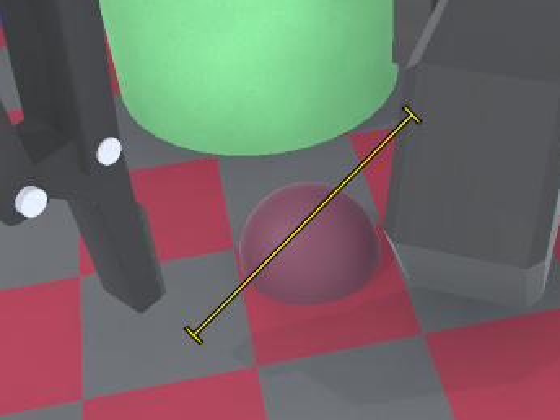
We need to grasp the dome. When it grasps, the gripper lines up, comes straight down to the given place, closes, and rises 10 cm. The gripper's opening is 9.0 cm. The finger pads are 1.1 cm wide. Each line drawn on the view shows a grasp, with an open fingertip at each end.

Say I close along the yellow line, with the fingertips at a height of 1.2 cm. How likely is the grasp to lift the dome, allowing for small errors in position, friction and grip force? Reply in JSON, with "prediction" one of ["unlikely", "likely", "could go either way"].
{"prediction": "unlikely"}
